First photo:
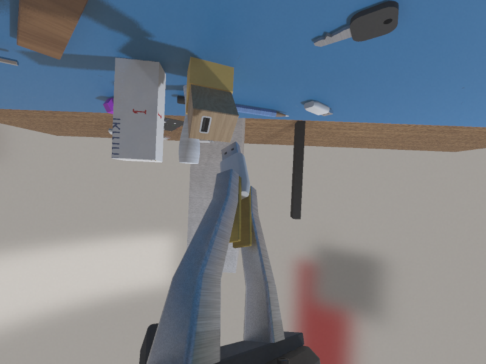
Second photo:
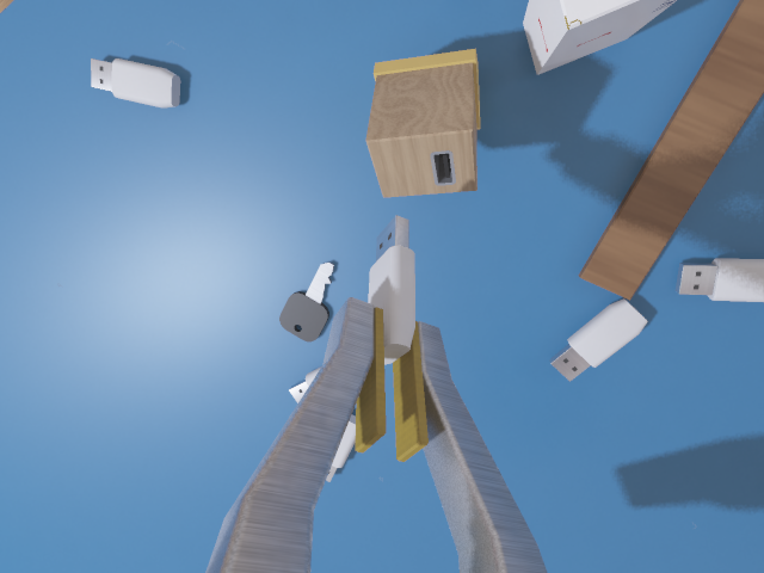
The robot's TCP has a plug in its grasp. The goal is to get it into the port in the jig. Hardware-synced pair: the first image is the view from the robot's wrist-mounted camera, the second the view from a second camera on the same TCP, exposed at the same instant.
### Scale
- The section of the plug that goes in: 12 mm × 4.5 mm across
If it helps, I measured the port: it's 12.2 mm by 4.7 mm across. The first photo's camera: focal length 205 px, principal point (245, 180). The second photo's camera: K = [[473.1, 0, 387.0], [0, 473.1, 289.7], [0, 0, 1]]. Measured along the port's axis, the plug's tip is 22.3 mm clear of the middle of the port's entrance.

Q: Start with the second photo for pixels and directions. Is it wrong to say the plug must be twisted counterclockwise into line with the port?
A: No
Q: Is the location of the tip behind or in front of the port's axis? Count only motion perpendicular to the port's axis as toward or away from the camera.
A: Behind
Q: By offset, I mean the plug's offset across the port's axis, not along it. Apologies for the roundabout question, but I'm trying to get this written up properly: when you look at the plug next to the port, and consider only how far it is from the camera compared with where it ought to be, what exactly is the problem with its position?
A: It's too far from the camera
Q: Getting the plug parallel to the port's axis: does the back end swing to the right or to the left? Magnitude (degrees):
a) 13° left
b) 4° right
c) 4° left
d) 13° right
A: c
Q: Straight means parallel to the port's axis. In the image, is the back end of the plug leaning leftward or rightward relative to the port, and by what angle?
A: Rightward, 4°
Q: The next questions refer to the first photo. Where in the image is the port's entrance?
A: (205, 125)
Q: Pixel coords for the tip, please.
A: (230, 147)
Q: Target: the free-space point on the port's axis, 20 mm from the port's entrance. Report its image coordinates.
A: (208, 143)
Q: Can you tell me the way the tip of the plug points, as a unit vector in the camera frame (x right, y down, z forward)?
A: [-0.14, -0.76, 0.63]
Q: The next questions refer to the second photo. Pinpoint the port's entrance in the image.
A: (443, 168)
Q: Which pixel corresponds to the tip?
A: (392, 228)
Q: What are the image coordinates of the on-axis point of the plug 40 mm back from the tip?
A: (389, 351)
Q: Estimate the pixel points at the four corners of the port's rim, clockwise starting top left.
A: (433, 154), (449, 153), (452, 182), (438, 183)
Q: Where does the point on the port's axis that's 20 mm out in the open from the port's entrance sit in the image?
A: (441, 217)
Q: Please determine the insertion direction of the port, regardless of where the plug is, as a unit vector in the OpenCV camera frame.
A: [0.09, -0.85, 0.52]
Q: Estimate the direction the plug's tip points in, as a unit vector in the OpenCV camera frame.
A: [0.03, -0.84, 0.53]
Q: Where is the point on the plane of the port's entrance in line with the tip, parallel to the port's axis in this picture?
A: (398, 174)
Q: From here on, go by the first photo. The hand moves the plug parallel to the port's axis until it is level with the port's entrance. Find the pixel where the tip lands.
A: (225, 127)
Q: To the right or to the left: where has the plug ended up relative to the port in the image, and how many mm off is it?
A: To the right, 13.8 mm
